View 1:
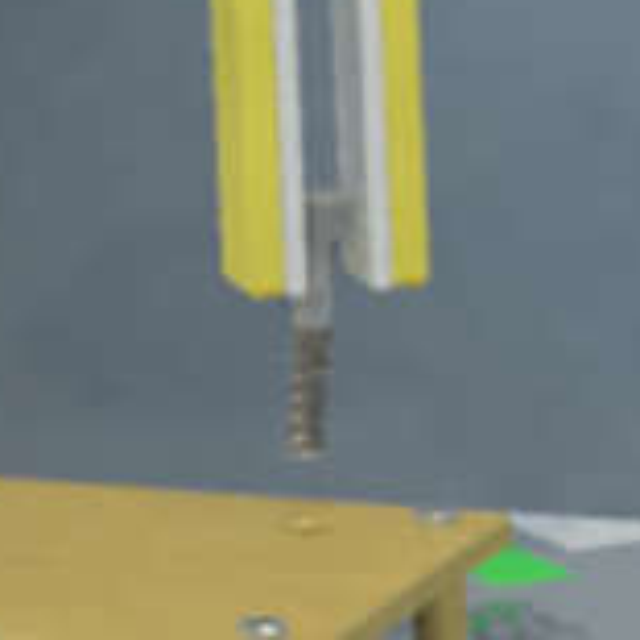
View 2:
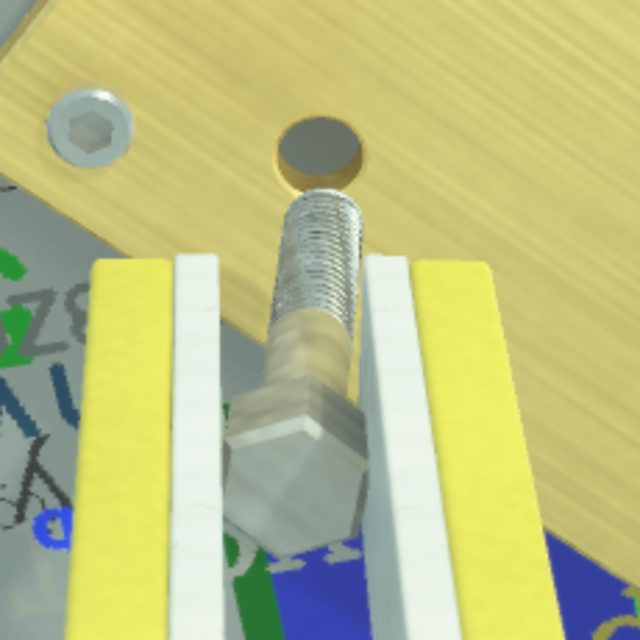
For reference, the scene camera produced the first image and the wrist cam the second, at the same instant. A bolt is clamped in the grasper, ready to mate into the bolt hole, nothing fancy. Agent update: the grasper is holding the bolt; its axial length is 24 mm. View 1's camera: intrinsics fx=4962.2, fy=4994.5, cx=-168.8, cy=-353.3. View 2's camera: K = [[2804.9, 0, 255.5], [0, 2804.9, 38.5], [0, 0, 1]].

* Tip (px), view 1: (305, 453)
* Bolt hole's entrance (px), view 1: (308, 528)
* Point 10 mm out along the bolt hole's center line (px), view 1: (304, 422)
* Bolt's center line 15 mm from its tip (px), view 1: (313, 292)
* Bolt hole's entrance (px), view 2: (320, 158)
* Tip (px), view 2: (324, 221)
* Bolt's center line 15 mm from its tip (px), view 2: (305, 378)
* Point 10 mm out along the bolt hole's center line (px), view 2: (328, 248)
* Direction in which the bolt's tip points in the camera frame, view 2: [0.08, -0.40, 0.91]
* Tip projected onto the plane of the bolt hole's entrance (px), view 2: (318, 159)
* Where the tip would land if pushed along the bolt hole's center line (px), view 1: (309, 528)

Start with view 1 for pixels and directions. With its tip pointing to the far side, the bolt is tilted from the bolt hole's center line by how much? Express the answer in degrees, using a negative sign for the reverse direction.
-2

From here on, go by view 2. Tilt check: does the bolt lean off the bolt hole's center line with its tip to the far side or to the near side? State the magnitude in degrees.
0 degrees
